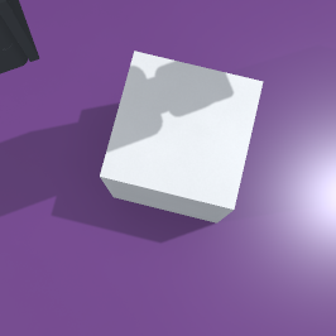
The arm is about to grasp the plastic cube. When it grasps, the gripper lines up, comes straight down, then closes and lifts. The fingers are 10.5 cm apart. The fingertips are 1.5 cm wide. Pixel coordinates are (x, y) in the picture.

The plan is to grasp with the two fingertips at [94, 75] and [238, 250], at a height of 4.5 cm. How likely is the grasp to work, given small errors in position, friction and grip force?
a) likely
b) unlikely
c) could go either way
c
